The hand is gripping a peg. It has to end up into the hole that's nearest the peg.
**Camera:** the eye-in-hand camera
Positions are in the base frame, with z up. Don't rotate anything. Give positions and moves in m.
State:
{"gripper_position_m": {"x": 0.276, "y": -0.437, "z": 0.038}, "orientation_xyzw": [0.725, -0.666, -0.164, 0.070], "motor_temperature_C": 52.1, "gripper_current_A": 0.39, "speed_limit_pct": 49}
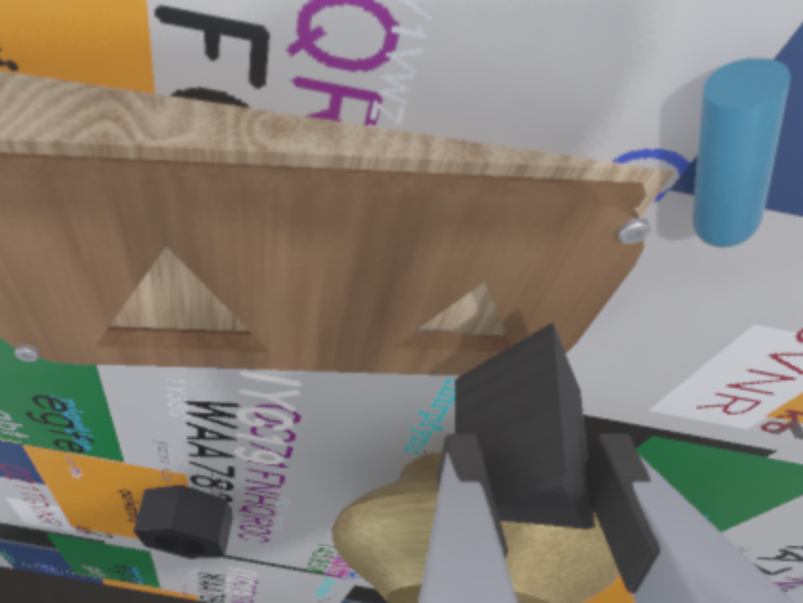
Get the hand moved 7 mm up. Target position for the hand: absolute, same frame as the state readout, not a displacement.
{"x": 0.276, "y": -0.437, "z": 0.045}
